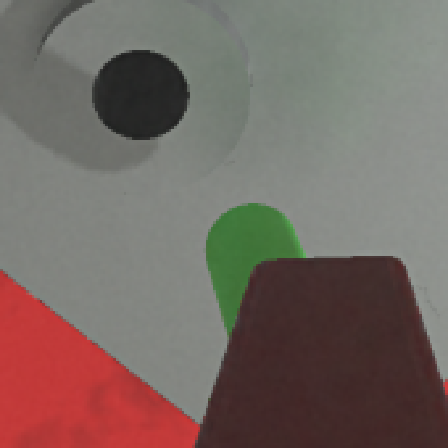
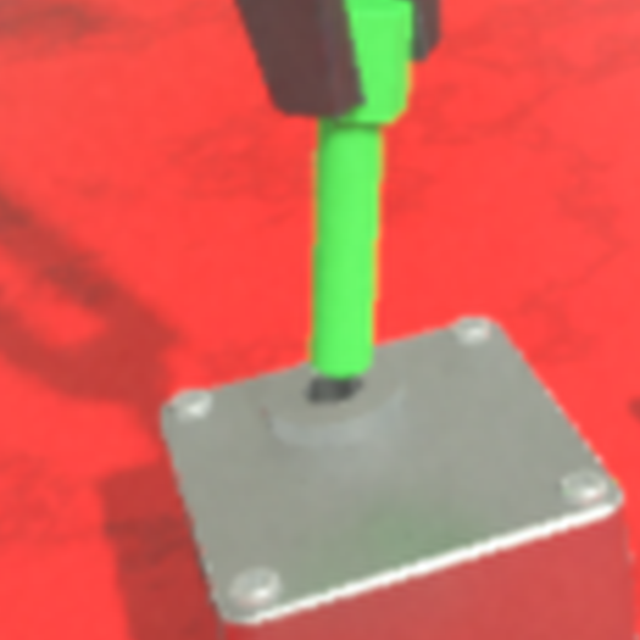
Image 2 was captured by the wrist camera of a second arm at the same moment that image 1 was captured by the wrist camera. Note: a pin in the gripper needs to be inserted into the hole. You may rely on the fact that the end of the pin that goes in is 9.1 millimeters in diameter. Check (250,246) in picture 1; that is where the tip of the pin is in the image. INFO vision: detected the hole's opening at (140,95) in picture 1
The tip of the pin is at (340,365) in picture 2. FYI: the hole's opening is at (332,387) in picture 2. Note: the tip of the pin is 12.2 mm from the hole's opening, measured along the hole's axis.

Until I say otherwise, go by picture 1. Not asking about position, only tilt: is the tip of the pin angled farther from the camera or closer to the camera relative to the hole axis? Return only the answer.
Farther
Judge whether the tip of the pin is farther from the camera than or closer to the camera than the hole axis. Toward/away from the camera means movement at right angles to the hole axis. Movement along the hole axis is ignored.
Farther
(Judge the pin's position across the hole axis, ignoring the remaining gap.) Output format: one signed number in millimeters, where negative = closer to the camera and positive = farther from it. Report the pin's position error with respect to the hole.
9.5
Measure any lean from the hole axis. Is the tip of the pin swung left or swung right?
It's swung left.
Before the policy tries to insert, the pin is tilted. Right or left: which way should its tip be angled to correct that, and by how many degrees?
Right, 6 degrees
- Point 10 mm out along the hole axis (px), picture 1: (133,137)
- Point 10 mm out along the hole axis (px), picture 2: (321,333)
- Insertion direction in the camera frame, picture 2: [0.08, 0.86, 0.50]
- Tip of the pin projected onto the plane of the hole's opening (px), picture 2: (354,434)
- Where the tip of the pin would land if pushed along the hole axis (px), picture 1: (252,189)
